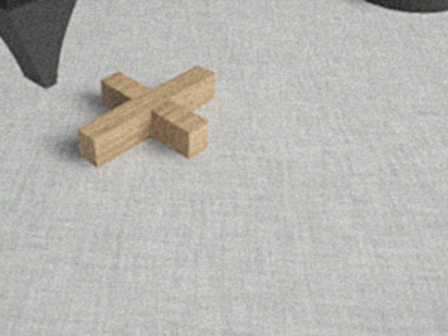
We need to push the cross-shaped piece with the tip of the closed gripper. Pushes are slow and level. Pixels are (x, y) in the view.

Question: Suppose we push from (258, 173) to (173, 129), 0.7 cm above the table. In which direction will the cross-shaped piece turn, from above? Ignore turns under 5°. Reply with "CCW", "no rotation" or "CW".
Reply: no rotation

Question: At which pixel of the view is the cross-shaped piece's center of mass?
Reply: (151, 112)
